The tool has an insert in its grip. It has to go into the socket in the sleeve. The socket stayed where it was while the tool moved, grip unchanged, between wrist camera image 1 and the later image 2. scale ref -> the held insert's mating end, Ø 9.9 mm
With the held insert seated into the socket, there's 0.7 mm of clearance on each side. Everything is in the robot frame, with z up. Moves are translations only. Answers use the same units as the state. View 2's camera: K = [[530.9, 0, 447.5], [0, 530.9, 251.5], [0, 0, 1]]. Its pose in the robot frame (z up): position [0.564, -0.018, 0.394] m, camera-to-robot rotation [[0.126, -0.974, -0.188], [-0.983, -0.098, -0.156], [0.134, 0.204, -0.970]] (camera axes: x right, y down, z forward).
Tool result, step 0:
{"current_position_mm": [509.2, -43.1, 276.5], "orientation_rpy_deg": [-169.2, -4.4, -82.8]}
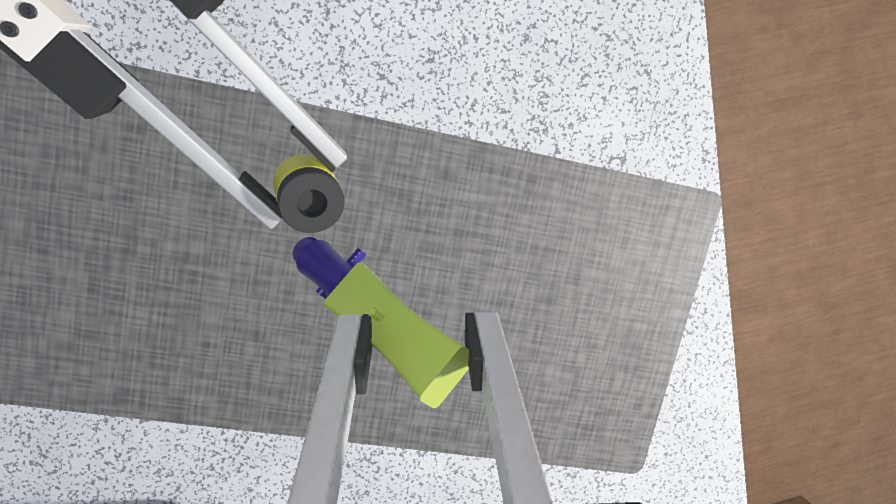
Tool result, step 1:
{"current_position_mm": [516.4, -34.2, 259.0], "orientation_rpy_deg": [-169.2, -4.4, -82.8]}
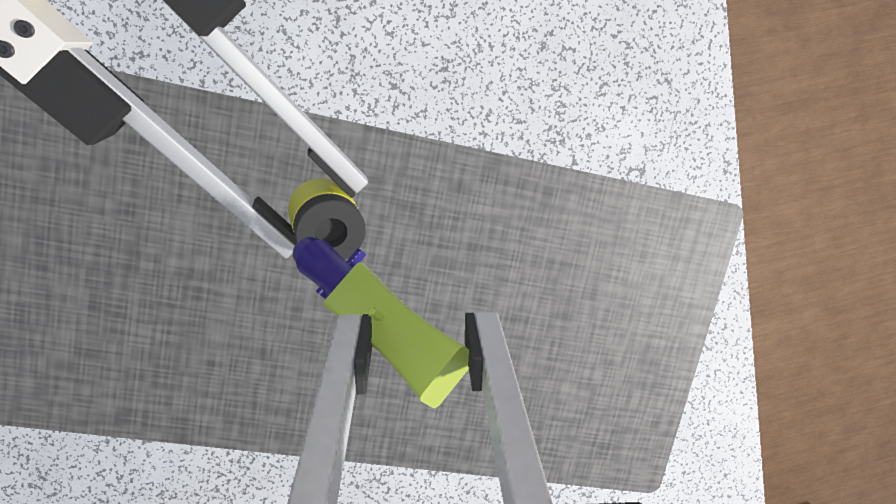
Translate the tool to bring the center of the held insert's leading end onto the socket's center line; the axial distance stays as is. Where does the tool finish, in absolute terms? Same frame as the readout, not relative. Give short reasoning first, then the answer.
Now at [516.4, -34.2, 259.0]
Move by [2.2, -9.4, -2.1]
x: 516.4 + 2.2 = 518.6
y: -34.2 - 9.4 = -43.6
z: 259.0 - 2.1 = 256.9
Answer: [518.6, -43.6, 256.9]

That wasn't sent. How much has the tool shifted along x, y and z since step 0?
[7.2, 8.9, -17.5]

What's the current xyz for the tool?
[516.4, -34.2, 259.0]
